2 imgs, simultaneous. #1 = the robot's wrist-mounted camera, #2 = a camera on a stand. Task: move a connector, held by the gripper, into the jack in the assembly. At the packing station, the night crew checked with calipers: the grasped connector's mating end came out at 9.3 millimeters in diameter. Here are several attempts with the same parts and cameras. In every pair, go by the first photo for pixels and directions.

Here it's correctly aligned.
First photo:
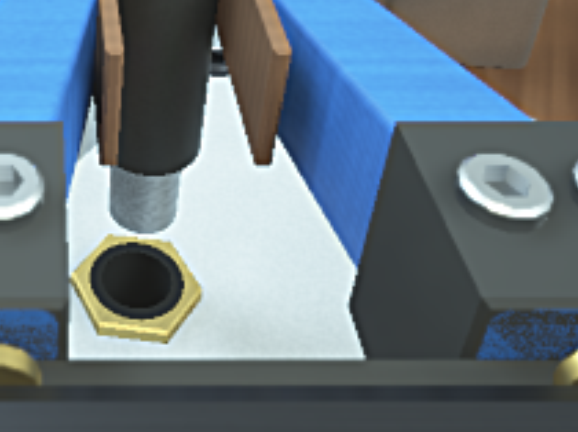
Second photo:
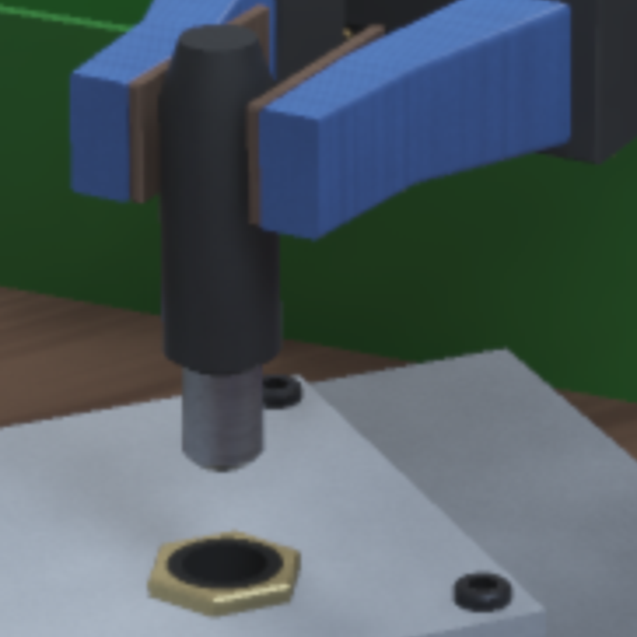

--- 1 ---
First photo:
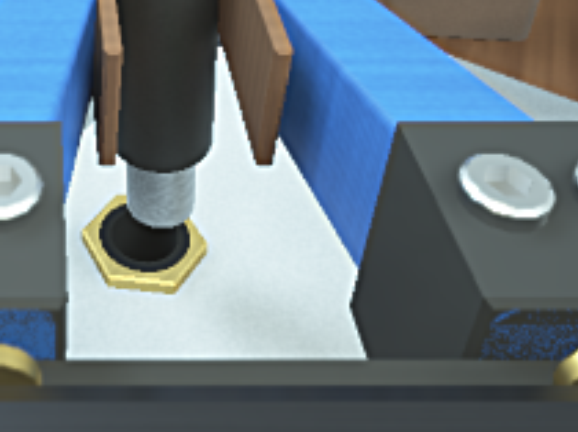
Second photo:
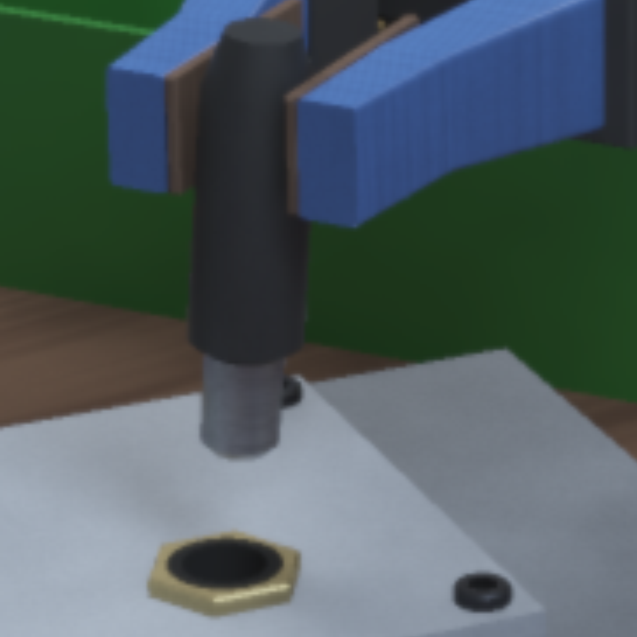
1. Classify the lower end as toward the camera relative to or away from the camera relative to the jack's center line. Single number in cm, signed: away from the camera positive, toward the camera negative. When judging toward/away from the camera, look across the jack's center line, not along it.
-0.55
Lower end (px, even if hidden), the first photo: (160, 207)

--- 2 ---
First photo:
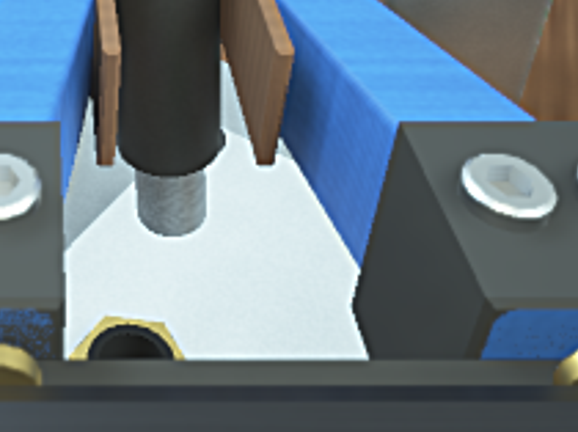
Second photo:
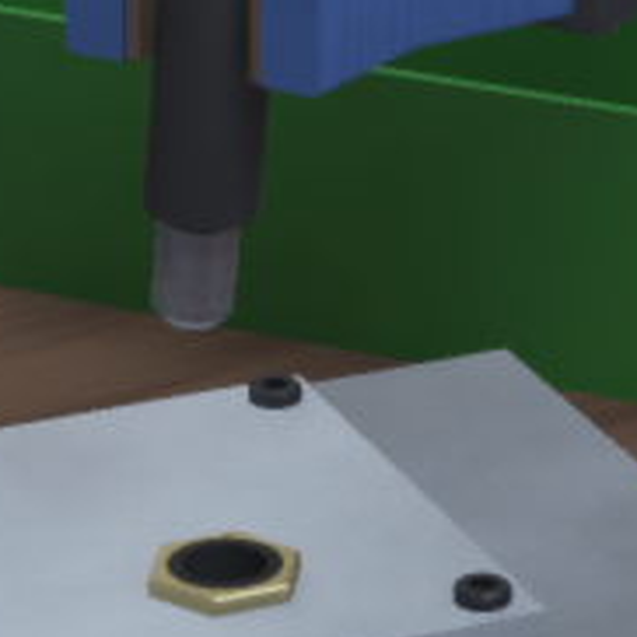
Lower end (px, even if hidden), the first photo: (171, 218)
